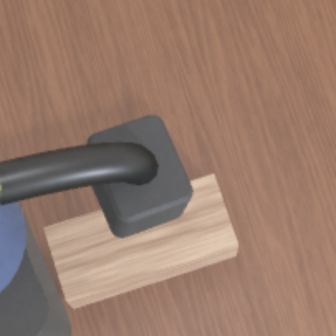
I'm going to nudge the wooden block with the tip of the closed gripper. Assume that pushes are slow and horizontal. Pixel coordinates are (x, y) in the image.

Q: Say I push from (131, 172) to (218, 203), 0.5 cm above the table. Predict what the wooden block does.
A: It slides, and turns clockwise by about 20° (seen from above).
